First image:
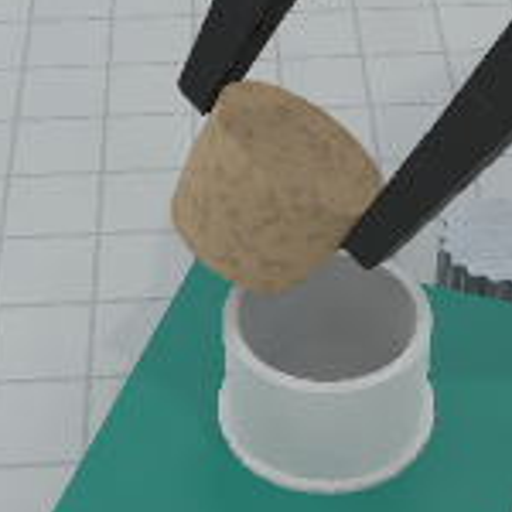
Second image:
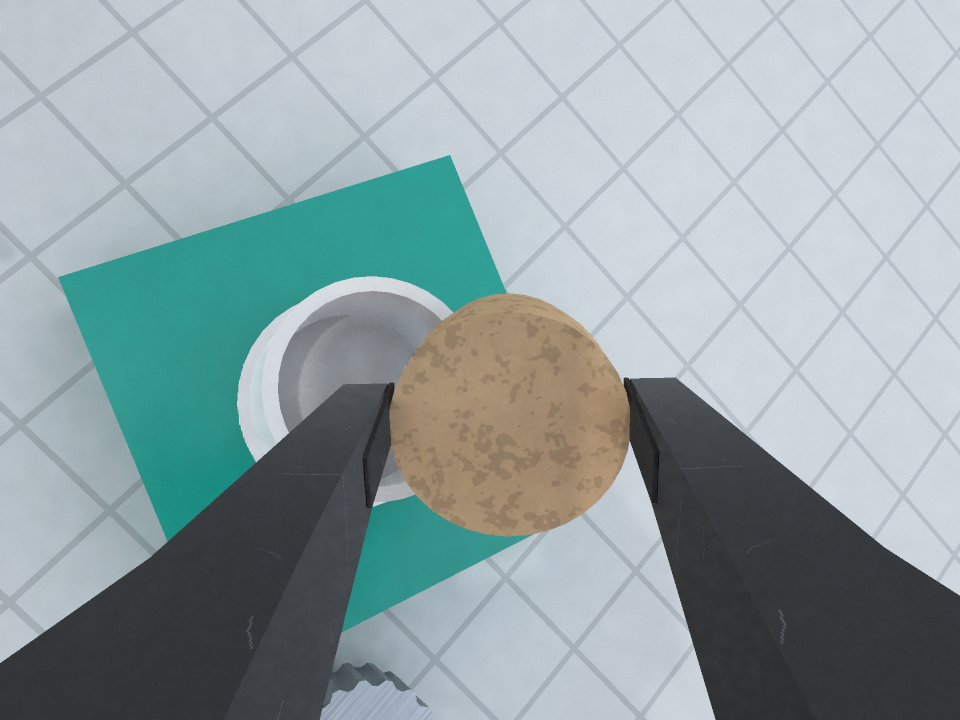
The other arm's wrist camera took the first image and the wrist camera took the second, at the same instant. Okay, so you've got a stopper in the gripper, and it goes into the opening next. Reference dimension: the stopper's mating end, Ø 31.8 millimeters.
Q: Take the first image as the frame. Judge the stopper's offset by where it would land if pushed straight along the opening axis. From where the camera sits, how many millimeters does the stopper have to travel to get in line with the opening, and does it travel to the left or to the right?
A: 15.9 mm, to the right
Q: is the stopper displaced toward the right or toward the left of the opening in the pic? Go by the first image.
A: toward the left
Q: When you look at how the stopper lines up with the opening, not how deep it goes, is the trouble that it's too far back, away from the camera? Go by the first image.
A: Yes
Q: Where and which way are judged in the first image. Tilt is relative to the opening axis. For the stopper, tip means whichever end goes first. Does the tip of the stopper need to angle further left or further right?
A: Further right
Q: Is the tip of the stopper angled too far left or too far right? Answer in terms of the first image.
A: Too far left
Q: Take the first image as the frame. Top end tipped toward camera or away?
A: away
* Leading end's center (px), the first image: (237, 238)
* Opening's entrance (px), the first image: (327, 314)
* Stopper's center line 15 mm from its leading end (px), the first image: (280, 178)
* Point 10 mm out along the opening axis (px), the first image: (327, 274)
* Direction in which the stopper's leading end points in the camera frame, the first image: [-0.53, 0.67, 0.52]
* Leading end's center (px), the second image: (508, 375)
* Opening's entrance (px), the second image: (378, 387)
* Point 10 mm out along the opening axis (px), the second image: (392, 381)
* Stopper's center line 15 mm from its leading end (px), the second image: (509, 408)
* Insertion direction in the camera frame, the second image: [-0.33, 0.13, 0.93]
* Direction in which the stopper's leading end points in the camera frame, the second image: [0.02, -0.31, 0.95]
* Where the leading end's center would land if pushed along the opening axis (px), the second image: (492, 379)
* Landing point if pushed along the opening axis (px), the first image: (238, 269)
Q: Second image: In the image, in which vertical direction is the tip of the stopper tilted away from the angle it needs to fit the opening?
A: Up
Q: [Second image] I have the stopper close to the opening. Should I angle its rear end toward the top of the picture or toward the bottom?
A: Top
